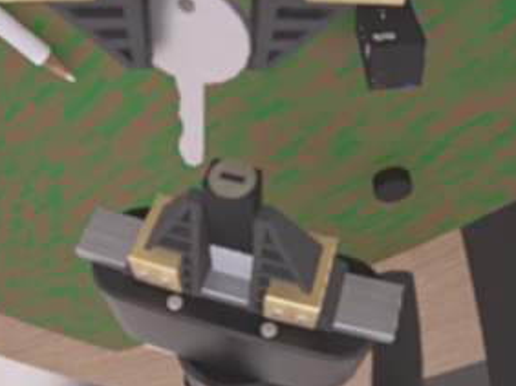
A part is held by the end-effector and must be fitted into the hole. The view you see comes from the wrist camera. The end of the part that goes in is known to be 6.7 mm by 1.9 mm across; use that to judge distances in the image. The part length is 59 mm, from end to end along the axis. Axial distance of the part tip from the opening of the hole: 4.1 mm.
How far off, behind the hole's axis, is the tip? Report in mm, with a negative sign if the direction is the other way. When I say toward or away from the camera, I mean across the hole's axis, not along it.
4

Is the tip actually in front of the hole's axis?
No

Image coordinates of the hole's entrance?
(232, 177)

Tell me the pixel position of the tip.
(191, 161)

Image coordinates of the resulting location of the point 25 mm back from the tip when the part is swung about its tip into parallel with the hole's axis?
(182, 97)

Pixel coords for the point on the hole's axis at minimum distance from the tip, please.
(231, 169)

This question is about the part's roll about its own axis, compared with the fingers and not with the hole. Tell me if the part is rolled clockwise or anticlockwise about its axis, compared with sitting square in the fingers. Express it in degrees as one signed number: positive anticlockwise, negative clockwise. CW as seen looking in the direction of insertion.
-20

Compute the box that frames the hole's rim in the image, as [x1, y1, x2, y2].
[218, 171, 246, 184]

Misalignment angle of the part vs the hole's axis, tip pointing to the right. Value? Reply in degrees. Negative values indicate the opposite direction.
-4

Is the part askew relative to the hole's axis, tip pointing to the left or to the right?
Left

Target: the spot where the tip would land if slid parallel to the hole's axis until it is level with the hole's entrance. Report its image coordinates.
(193, 170)

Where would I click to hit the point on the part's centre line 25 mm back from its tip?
(190, 99)

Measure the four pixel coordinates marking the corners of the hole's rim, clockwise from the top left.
(221, 171), (246, 177), (243, 184), (218, 178)

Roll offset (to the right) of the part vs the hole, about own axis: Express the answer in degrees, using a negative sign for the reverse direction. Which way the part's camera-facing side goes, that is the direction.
0

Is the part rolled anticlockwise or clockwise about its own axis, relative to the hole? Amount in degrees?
0°

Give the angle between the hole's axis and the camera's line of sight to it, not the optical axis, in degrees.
35°

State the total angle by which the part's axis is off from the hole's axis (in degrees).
5°
